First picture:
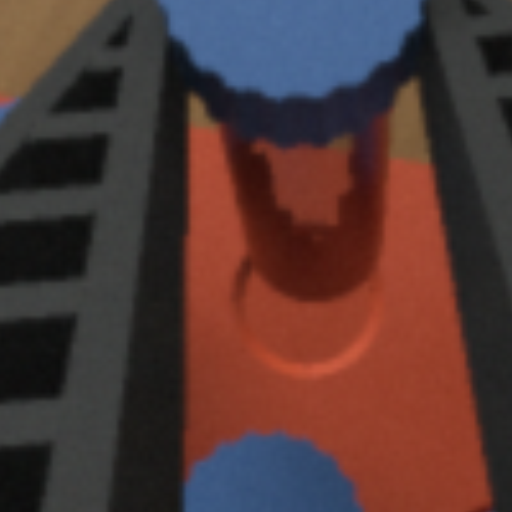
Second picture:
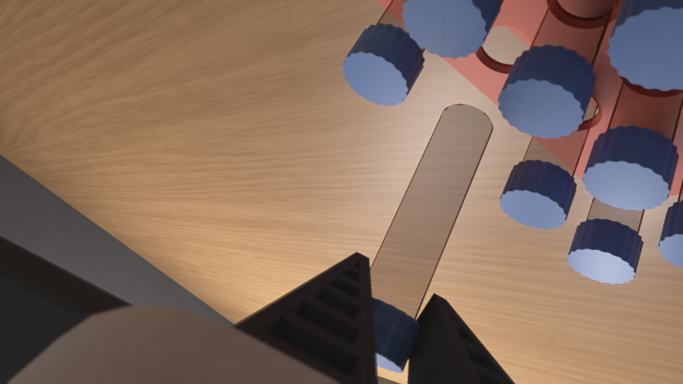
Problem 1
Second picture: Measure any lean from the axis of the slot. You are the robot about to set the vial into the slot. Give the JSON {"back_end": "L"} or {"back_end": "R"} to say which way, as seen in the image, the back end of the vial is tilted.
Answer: {"back_end": "R"}
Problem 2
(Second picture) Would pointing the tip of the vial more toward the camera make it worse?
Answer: Yes
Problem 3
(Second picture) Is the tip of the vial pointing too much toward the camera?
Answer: Yes
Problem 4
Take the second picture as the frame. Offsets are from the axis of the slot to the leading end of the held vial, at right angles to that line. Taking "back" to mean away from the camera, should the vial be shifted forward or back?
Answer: forward
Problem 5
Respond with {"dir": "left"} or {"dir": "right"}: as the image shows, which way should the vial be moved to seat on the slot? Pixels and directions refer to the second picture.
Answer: {"dir": "right"}
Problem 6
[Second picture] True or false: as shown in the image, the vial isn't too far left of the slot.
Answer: False
